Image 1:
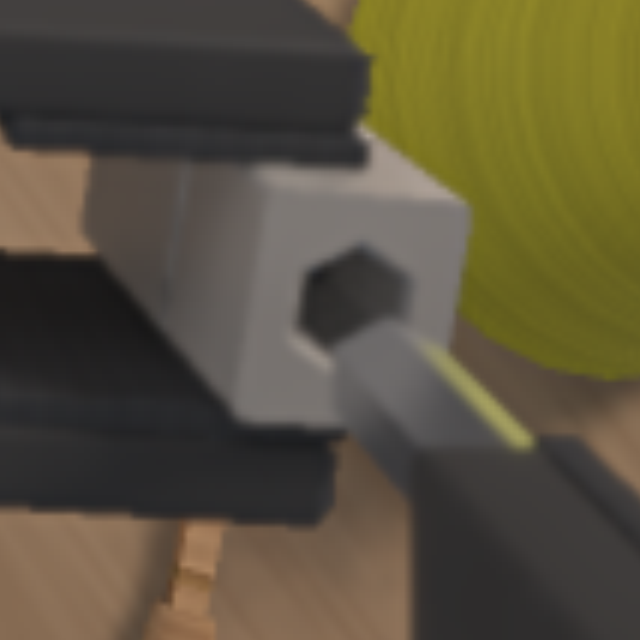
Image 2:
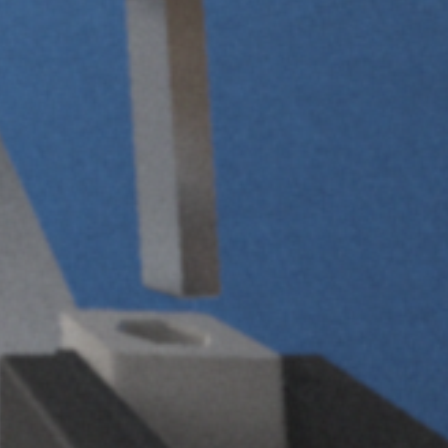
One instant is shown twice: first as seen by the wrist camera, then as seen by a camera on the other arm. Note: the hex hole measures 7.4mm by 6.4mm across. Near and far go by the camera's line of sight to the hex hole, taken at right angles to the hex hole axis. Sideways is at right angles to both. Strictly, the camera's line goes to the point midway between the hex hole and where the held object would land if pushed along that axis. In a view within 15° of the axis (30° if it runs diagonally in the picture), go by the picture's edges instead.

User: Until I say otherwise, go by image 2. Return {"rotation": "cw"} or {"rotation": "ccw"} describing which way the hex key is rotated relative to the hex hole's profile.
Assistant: {"rotation": "ccw"}
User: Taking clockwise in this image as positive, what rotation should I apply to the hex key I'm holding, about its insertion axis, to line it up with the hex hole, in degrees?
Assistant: +7°
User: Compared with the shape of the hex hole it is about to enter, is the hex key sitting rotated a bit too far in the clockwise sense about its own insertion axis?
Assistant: No
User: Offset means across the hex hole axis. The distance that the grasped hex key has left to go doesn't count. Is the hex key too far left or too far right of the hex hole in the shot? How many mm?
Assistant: Right, 1.7 mm
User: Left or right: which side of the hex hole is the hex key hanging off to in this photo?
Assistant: right
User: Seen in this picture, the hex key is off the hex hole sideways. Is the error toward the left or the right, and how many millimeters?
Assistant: Toward the right, 1.7 mm
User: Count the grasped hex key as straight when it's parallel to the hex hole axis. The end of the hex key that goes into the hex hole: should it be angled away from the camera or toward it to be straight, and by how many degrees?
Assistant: Toward the camera, 9°
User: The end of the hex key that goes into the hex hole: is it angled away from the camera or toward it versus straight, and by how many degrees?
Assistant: Away from the camera, 9°
